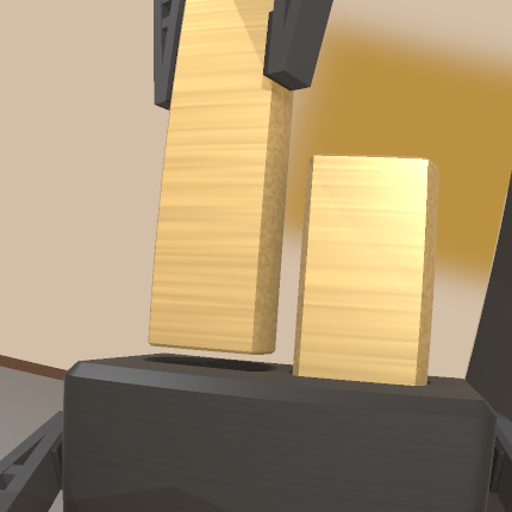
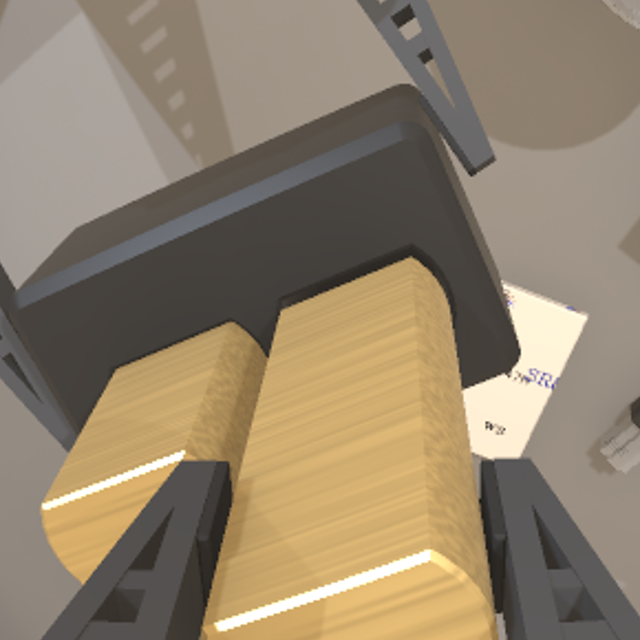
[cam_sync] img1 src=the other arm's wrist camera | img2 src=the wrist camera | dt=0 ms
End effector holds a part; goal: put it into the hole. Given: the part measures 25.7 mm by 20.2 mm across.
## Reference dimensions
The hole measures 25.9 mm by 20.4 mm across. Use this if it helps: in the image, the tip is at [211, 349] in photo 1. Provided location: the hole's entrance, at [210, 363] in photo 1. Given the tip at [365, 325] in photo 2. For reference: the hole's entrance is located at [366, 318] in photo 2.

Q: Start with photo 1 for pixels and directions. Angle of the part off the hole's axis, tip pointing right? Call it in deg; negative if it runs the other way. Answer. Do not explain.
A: 0
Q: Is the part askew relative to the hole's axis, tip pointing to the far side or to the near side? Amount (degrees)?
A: 0 degrees
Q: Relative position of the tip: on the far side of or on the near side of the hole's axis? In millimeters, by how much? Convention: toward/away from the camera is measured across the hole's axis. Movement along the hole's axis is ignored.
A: 0 mm
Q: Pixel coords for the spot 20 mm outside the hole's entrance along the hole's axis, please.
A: [217, 264]
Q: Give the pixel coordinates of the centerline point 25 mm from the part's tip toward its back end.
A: [220, 225]
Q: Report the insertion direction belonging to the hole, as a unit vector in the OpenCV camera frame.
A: [-0.07, 1.00, 0.00]
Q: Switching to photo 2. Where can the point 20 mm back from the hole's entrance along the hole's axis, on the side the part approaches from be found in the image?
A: [362, 372]
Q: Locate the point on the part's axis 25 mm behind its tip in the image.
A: [361, 397]
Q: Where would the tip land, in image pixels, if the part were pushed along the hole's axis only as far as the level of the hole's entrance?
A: [365, 317]
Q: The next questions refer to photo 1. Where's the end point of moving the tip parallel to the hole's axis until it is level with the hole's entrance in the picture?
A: [210, 363]
